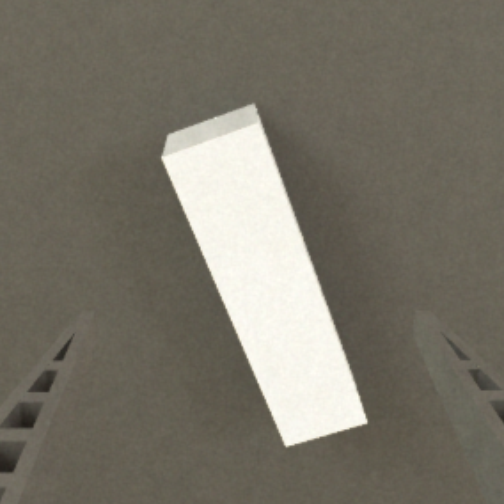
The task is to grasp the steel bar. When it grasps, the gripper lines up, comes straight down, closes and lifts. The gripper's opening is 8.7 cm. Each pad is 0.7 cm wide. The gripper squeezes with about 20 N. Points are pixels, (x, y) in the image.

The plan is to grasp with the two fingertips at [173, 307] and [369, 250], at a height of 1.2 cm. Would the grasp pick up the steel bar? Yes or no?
Yes
